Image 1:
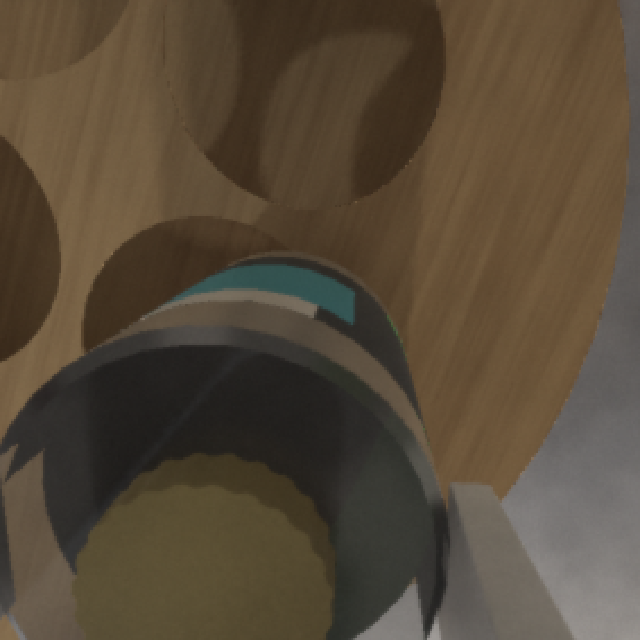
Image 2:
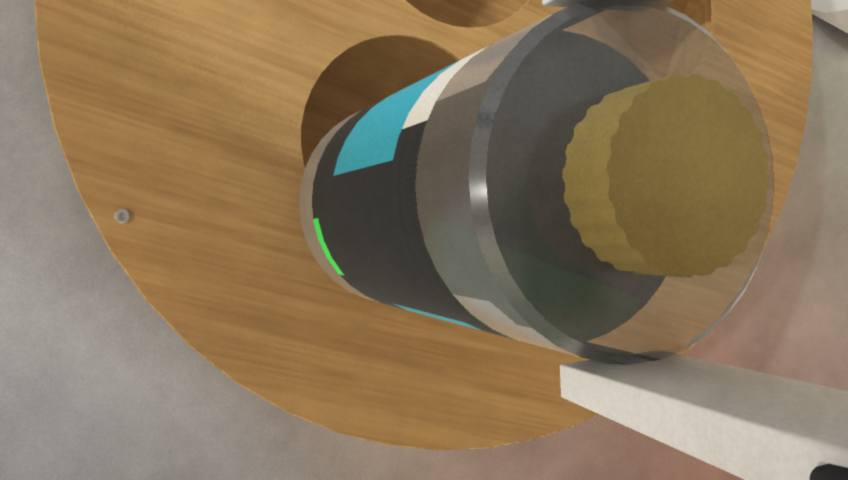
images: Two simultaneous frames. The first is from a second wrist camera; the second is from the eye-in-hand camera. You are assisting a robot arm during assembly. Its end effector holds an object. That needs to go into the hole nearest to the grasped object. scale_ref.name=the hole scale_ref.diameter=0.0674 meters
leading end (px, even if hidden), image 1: [289, 372]
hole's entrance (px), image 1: [212, 349]
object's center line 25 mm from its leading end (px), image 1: [281, 393]
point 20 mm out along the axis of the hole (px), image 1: [205, 365]
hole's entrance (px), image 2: [403, 140]
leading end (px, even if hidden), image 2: [394, 204]
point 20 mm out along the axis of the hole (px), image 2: [425, 137]
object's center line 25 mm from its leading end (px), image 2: [422, 202]
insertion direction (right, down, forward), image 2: [-0.37, -0.08, 0.93]
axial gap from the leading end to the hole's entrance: 2.8 mm
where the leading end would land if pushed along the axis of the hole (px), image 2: [391, 204]
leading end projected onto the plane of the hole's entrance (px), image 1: [289, 370]
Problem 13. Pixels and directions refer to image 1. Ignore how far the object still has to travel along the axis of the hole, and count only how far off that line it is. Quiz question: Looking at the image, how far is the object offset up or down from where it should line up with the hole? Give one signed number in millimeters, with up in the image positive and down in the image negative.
-6.1 mm
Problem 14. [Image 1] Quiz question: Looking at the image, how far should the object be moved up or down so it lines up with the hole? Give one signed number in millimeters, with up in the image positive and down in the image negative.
+6.1 mm
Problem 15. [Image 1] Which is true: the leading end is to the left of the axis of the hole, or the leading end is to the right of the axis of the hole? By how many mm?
right, 20.4 mm
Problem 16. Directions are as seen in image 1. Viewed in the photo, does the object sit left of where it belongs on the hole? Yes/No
No
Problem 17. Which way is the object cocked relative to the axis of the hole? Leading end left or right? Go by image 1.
right
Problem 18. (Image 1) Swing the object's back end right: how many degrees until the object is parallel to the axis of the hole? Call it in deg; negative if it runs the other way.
4
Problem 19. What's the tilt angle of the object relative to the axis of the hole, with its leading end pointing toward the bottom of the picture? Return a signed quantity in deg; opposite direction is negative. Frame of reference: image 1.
1
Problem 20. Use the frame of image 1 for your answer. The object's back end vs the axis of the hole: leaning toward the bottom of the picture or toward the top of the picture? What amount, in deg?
up, 1 degree
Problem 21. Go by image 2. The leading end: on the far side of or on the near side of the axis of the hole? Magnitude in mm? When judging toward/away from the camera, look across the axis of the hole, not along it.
near side, 4.1 mm
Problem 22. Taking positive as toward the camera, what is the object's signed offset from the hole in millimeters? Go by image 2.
+4.1 mm
